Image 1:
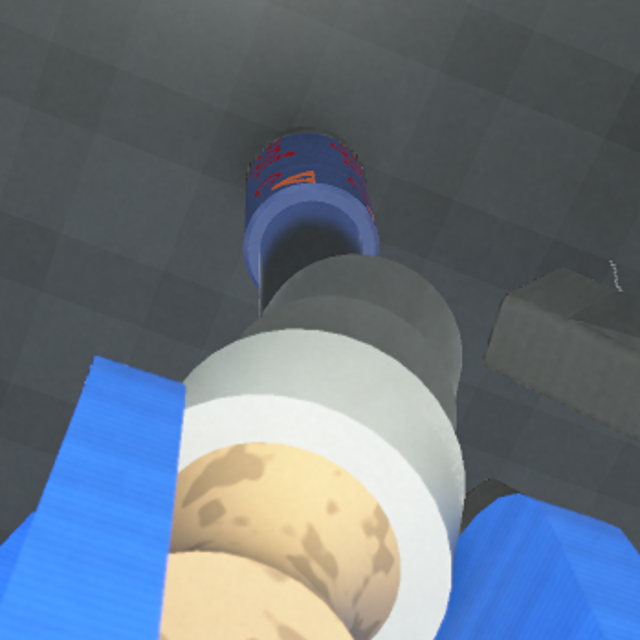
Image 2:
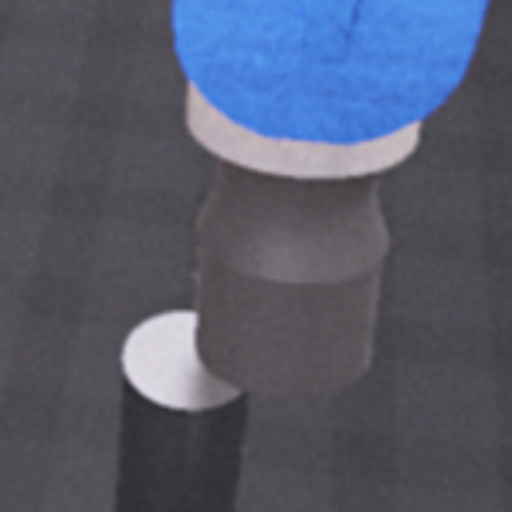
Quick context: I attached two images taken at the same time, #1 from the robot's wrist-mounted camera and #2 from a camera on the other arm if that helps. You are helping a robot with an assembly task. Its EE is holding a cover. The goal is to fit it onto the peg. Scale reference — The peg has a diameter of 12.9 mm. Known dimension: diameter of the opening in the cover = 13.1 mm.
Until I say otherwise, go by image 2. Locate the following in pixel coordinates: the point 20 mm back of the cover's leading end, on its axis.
[297, 170]
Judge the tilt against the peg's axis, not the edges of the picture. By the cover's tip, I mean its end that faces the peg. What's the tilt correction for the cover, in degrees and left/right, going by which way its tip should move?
2° left
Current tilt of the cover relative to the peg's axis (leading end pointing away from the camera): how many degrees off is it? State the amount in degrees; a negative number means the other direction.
-12
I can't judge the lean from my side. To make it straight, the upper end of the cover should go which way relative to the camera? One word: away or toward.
toward
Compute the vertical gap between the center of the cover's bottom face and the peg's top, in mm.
2 mm
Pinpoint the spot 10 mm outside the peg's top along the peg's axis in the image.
[196, 286]
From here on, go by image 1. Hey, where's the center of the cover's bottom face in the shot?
[359, 352]
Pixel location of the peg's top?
[328, 432]
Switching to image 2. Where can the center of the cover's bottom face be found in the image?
[281, 349]
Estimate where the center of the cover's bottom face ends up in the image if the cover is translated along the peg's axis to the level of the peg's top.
[279, 363]
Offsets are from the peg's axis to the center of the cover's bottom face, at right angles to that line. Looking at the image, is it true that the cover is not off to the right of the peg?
No
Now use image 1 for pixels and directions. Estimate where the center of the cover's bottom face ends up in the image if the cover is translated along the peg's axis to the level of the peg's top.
[358, 343]
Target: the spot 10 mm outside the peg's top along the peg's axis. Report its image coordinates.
[334, 486]
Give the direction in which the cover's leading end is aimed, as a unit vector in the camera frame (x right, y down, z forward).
[0.21, -0.36, 0.91]
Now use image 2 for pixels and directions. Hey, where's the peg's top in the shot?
[189, 359]
